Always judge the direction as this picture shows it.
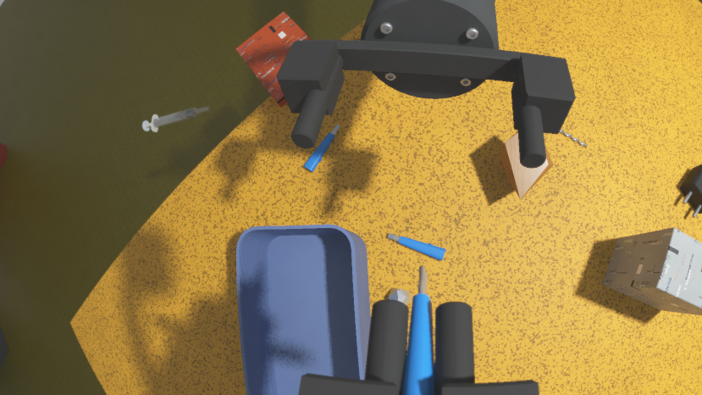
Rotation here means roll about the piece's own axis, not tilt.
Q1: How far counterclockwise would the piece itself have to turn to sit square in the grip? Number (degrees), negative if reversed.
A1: -16
